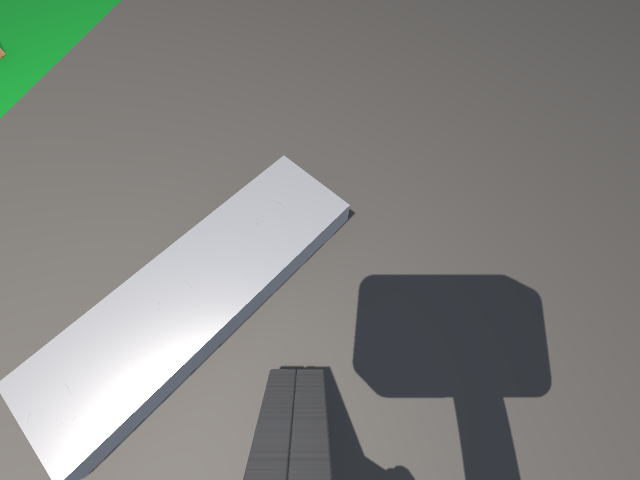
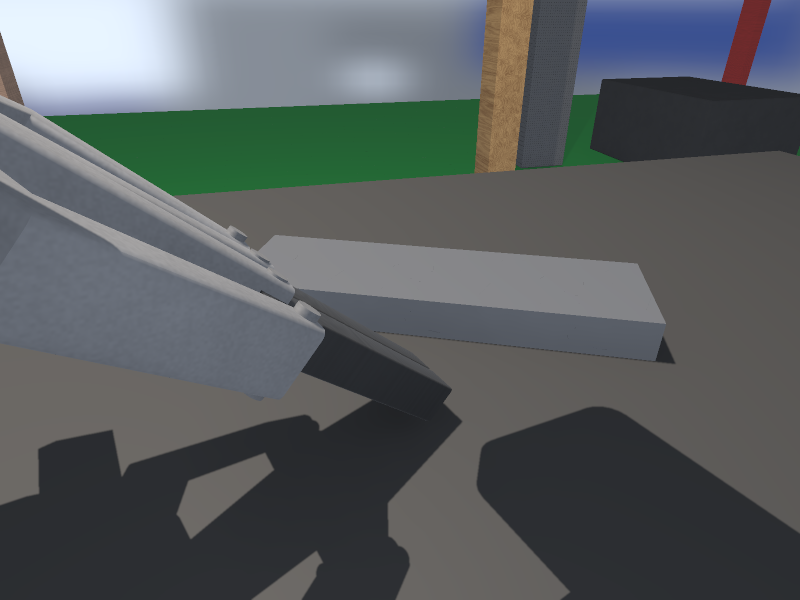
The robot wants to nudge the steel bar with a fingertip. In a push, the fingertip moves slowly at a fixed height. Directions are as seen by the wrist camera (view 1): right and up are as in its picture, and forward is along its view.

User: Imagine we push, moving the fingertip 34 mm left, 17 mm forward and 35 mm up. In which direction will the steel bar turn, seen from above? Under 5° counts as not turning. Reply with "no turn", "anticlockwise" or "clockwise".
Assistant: anticlockwise
